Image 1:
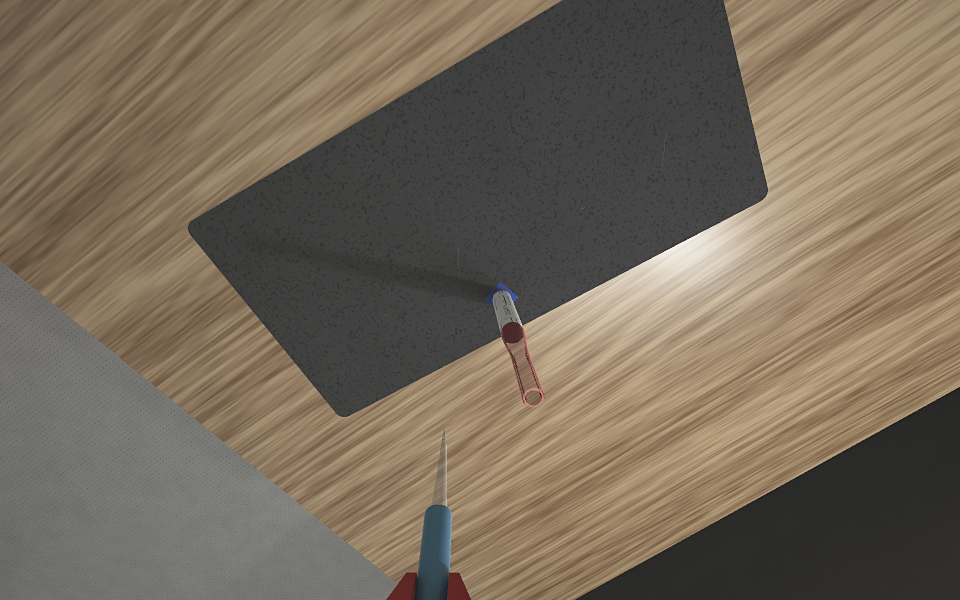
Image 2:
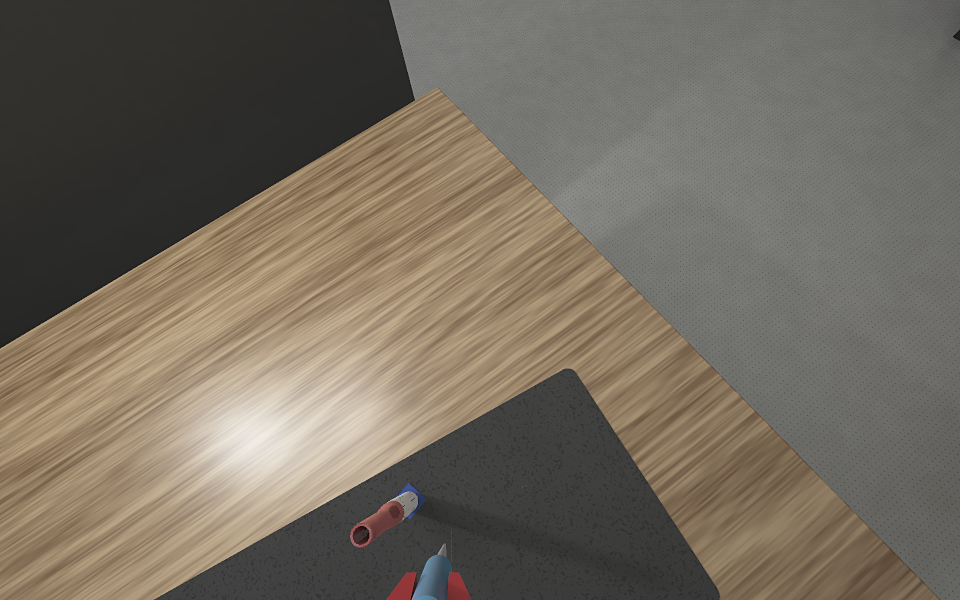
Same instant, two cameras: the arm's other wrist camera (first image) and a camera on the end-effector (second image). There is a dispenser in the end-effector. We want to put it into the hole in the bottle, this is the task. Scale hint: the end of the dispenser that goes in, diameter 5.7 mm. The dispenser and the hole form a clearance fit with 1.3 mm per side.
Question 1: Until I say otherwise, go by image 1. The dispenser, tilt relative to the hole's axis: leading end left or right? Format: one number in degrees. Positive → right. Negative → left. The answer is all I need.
1

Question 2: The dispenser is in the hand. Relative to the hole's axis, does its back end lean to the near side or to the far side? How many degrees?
1 degree to the far side

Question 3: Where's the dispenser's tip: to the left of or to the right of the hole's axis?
Left

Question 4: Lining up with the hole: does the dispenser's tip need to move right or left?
Right

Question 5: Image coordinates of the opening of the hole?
(533,397)

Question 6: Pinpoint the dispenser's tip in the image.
(444,431)

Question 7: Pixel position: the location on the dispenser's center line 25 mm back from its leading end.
(441,470)

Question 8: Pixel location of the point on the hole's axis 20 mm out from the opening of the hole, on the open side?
(540,420)

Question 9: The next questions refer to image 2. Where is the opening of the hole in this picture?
(361,535)

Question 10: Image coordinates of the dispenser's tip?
(444,544)

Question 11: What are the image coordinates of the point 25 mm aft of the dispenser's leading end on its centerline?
(441,556)

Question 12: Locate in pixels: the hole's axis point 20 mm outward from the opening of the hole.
(350,543)

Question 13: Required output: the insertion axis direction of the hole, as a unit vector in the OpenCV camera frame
[0.02, 0.31, 0.95]

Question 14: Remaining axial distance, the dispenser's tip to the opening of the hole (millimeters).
26.3 mm

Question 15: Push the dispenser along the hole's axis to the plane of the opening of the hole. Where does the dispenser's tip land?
(448,534)

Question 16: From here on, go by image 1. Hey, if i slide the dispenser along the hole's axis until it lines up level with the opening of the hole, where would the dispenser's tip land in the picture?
(446,399)

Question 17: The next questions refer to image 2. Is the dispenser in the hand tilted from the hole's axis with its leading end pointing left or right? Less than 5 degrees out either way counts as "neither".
neither
